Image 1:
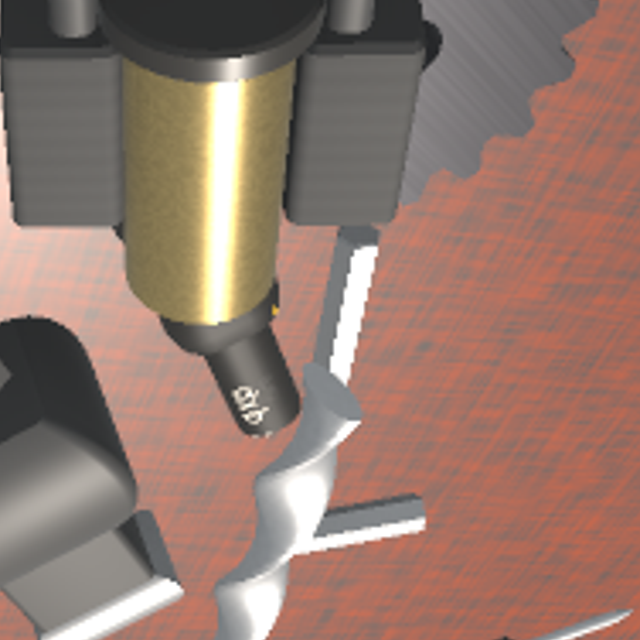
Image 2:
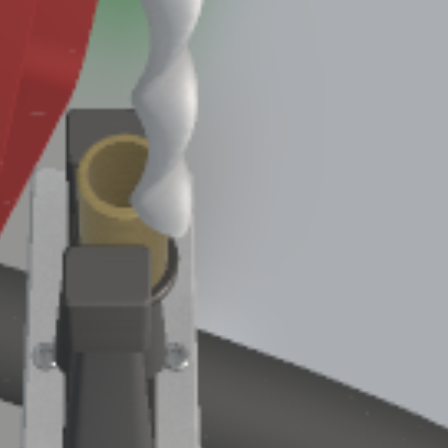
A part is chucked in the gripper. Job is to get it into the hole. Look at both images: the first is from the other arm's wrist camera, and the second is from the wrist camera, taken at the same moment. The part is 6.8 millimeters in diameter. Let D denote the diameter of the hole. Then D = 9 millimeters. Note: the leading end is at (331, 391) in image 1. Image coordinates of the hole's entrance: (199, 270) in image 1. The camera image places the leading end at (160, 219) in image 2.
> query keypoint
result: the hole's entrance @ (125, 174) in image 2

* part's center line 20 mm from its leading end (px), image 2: (164, 102)
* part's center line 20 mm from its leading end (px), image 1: (273, 533)

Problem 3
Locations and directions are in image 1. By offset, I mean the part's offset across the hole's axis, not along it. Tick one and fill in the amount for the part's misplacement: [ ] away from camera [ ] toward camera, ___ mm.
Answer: Toward camera, 2.6 mm

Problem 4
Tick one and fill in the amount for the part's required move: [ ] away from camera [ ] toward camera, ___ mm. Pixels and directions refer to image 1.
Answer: Away from camera, 2.6 mm
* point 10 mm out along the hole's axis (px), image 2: (125, 132)
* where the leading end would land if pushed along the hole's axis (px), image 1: (344, 307)

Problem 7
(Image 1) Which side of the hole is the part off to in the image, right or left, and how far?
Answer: Right, 11.1 mm

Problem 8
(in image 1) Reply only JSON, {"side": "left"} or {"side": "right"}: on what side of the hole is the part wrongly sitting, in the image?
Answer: {"side": "right"}
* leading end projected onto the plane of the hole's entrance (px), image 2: (158, 256)

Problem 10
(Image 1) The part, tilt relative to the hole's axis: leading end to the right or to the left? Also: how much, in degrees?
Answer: 10 degrees right

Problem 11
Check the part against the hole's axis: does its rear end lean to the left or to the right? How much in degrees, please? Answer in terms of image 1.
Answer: 10 degrees left
